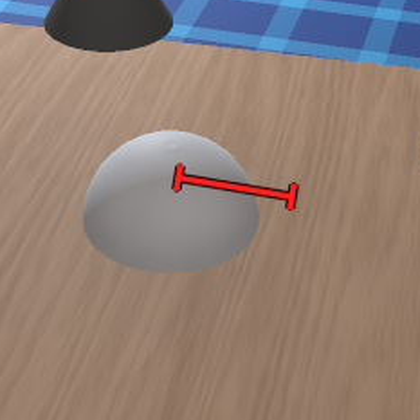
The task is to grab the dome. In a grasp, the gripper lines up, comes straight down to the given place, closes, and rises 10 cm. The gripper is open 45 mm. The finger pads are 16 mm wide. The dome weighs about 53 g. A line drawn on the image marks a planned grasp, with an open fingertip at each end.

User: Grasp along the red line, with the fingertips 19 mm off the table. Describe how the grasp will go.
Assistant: A finger hits the dome on the way in.
